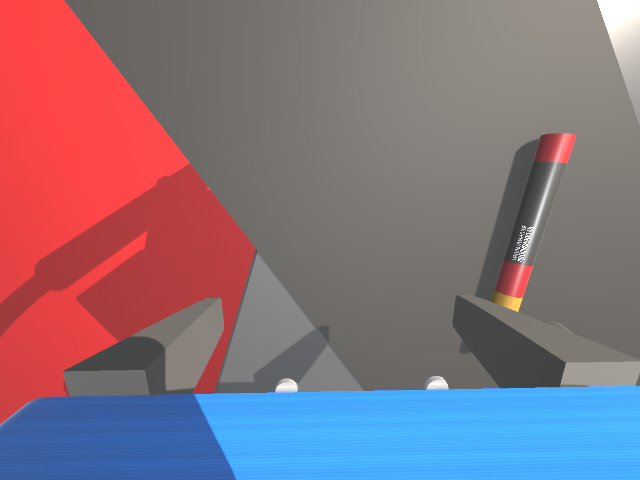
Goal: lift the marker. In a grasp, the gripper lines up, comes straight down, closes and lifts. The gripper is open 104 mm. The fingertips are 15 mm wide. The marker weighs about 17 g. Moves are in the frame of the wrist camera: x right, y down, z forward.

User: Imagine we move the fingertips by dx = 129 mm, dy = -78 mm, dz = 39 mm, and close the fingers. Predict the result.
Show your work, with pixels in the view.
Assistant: Open fingertips: (462, 164) and (632, 163)
Their height above the table: 7 mm
Way in: clear.
The fingers overlap it by 9 mm from their tips.
Width at the pads: 17 mm
Once gripped, the pads press on it head-on.
Weight: about 17 g
Center of mass: (521, 250), 54 mm horizontally from the middle of where it's gripped
The pads can hold that.
Answer: It's held firmly, and lifts cleanly.
